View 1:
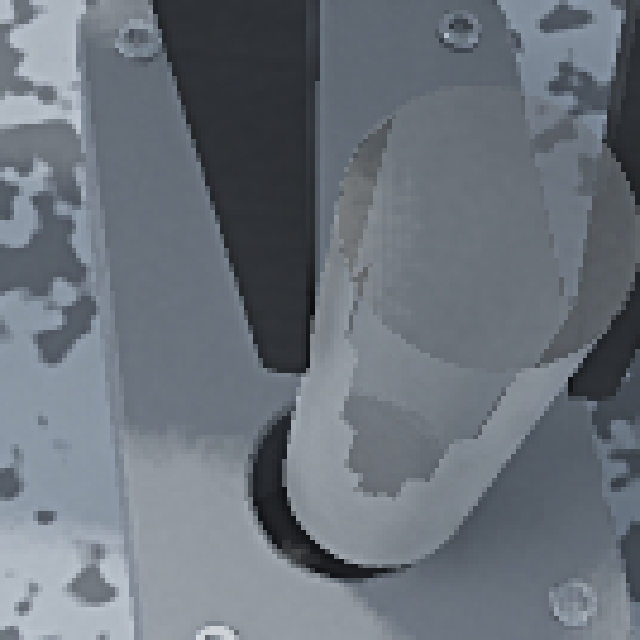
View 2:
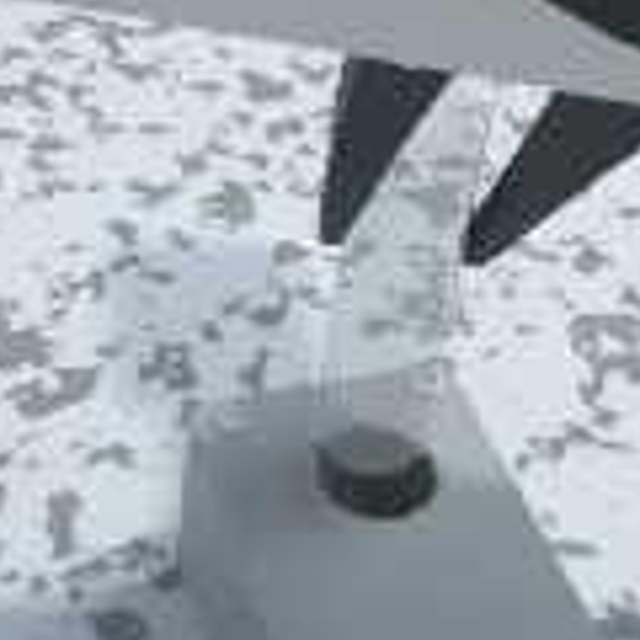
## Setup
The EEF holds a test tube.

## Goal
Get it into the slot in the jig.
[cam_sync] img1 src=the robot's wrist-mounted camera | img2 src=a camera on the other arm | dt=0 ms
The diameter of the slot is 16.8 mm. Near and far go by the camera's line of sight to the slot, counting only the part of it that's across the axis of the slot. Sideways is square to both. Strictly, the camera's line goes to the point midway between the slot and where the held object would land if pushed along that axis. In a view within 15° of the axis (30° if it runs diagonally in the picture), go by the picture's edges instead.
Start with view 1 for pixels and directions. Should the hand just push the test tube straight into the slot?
Not yet. Tilt the test tube's tail end 5° away from the viewer, pivoting on its bottom. Move the test tube 2 mm to the left. Then guide it straight in.
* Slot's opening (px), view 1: [350, 483]
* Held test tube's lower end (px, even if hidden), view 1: [378, 476]
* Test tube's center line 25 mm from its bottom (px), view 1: [418, 387]
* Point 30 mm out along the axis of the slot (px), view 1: [405, 345]
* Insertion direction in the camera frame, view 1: [-0.21, 0.34, 0.92]
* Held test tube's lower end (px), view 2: [368, 438]
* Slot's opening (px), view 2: [376, 470]
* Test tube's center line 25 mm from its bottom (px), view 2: [395, 291]
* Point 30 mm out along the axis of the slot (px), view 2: [406, 307]
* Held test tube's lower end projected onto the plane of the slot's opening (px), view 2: [363, 465]
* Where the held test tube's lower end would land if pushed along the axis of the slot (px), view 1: [369, 495]
